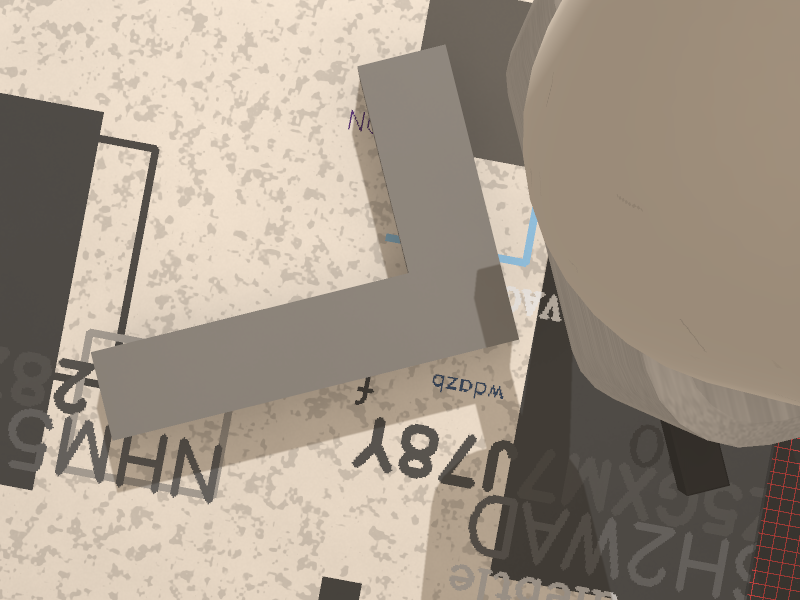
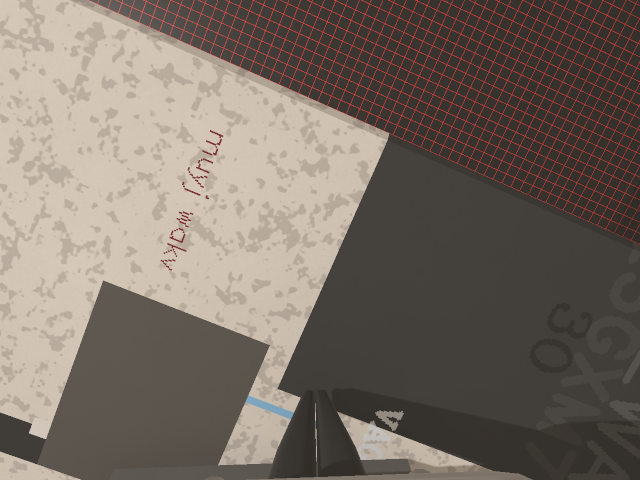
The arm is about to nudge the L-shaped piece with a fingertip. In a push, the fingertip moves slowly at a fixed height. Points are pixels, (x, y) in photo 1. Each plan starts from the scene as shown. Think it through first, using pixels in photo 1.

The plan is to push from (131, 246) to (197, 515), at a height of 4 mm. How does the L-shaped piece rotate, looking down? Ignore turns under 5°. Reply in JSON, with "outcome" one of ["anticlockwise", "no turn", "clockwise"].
Center of mass: (347, 283)
Looking along the push, its line passes 60 mm right of the center of mass.
Pushing on the right turns it counterclockwise.
Answer: {"outcome": "anticlockwise"}

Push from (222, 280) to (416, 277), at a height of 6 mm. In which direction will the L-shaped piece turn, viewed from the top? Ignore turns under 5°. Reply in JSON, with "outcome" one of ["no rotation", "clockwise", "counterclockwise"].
Center of mass: (347, 283)
Looking along the push, its line passes 1 mm left of the center of mass.
That leaves almost no lever to turn it.
Answer: {"outcome": "no rotation"}

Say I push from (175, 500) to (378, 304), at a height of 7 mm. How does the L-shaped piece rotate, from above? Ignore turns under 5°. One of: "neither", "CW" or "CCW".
Center of mass: (347, 283)
Looking along the push, its line passes 11 mm right of the center of mass.
The fingertip meets that side 60° from head-on, so it slides along it, and the force ends up near the center of mass.
Answer: neither

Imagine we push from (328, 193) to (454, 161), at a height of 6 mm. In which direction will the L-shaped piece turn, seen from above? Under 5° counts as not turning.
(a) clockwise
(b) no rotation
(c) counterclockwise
Center of mass: (347, 283)
Looking along the push, its line passes 27 mm left of the center of mass.
Pushing on the left turns it clockwise.
Answer: a

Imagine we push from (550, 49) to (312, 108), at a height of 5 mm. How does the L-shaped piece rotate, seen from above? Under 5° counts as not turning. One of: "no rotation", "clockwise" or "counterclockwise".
Center of mass: (347, 283)
Looking along the push, its line passes 53 mm right of the center of mass.
Pushing on the right turns it counterclockwise.
Answer: counterclockwise

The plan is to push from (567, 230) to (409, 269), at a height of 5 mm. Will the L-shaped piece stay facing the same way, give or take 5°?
Center of mass: (347, 283)
Looking along the push, its line passes 1 mm left of the center of mass.
That leaves almost no lever to turn it.
Answer: Yes.

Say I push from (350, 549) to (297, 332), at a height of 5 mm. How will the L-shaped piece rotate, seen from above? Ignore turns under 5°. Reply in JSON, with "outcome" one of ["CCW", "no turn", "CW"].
Center of mass: (347, 283)
Looking along the push, its line passes 18 mm left of the center of mass.
Pushing on the left turns it clockwise.
Answer: {"outcome": "CW"}

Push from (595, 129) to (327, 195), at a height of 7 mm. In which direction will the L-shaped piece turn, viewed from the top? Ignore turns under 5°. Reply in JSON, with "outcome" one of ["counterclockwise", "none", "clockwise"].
Center of mass: (347, 283)
Looking along the push, its line passes 26 mm right of the center of mass.
Pushing on the right turns it counterclockwise.
Answer: {"outcome": "counterclockwise"}
